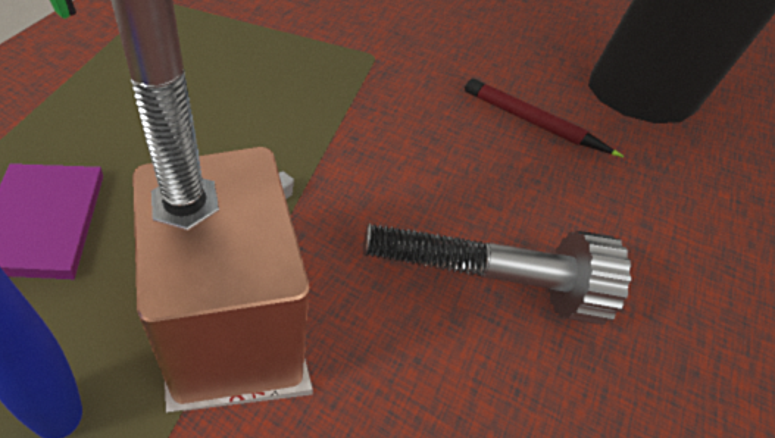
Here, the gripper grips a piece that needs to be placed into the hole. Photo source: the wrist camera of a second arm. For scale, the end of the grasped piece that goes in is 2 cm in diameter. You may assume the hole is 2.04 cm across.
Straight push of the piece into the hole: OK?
Yes. It's lined up and straight, so guide it straight in.

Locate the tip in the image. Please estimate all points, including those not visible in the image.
(182, 189)

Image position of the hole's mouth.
(184, 199)

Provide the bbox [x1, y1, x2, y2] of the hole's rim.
[162, 182, 206, 216]

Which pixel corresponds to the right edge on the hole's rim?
(206, 194)

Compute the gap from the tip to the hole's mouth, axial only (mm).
6 mm

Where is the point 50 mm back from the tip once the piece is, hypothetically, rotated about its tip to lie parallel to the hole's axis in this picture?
(163, 101)

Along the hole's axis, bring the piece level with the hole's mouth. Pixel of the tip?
(183, 199)
